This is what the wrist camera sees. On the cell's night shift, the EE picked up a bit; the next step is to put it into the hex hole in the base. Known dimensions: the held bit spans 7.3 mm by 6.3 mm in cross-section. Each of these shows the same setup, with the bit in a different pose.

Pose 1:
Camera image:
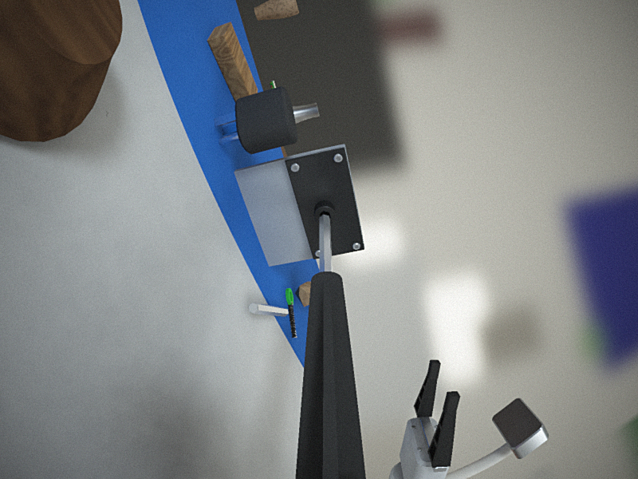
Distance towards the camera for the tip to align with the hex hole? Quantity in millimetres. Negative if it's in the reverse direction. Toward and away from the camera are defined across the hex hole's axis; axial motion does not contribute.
0
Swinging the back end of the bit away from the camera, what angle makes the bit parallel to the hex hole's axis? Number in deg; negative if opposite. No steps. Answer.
-6
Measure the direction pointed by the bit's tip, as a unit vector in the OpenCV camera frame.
[0.00, -0.61, 0.79]

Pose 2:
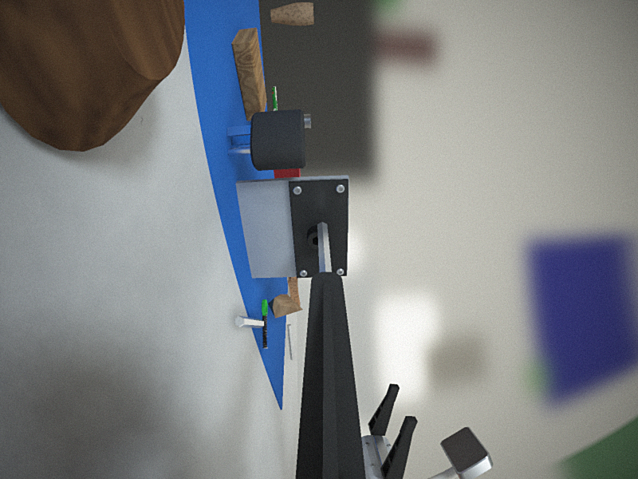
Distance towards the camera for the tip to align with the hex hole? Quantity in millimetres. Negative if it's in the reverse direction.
-12
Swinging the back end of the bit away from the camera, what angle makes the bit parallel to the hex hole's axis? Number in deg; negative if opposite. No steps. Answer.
-1
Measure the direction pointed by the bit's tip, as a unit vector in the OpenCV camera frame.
[-0.03, -0.54, 0.84]

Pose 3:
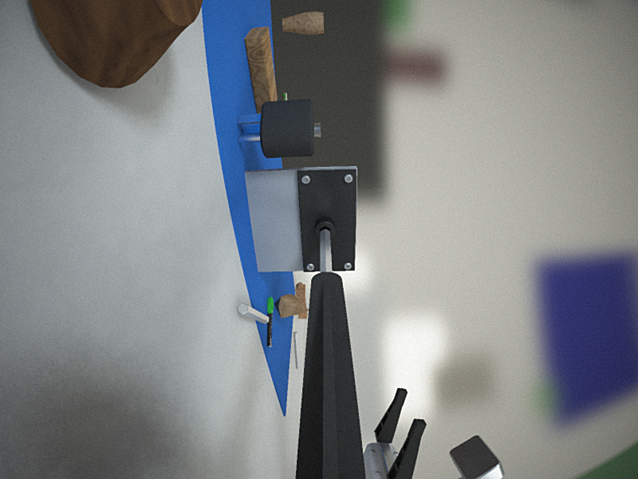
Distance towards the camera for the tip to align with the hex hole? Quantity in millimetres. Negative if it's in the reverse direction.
0
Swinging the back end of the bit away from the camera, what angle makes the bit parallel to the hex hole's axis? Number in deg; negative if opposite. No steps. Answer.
0
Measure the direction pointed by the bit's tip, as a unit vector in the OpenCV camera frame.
[0.01, -0.46, 0.89]

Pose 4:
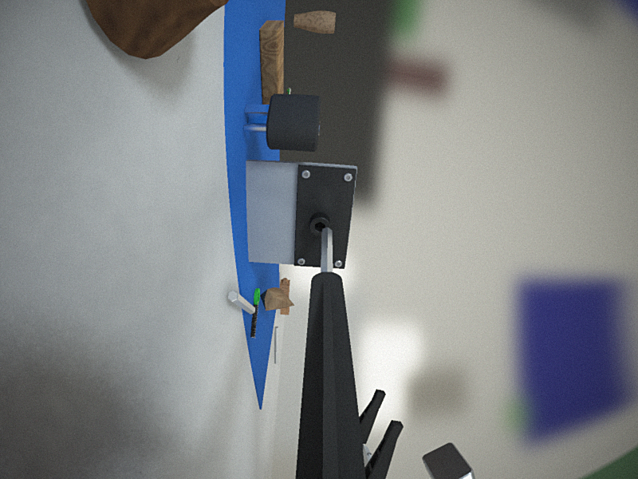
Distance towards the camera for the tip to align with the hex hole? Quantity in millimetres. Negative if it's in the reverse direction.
0
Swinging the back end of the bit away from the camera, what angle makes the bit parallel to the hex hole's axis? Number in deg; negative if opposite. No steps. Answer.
-1
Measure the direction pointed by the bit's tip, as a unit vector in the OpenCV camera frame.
[0.03, -0.48, 0.88]

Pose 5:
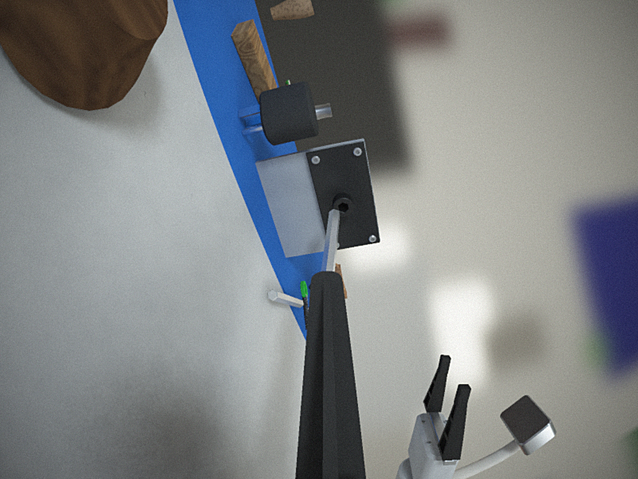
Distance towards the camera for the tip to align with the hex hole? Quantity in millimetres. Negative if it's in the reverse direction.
-2
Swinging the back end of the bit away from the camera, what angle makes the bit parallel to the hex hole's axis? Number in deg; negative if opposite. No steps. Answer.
-11
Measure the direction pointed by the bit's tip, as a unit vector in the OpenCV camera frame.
[0.11, -0.67, 0.74]

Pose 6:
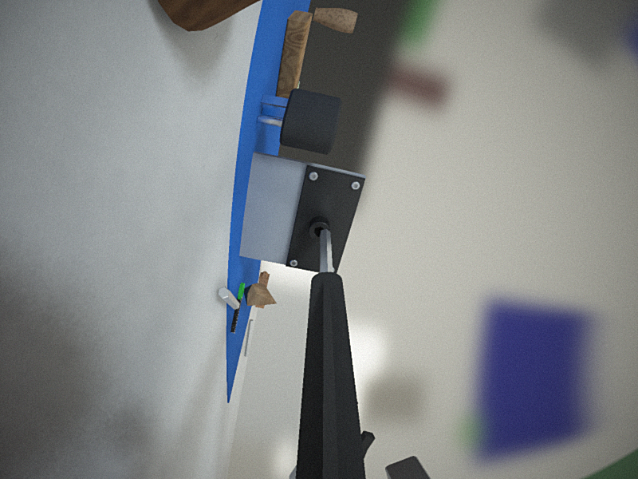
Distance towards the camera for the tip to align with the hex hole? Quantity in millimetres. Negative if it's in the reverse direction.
+1
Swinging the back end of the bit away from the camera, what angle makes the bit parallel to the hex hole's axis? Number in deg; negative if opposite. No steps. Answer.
+1
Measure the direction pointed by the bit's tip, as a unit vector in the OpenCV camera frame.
[0.01, -0.46, 0.89]
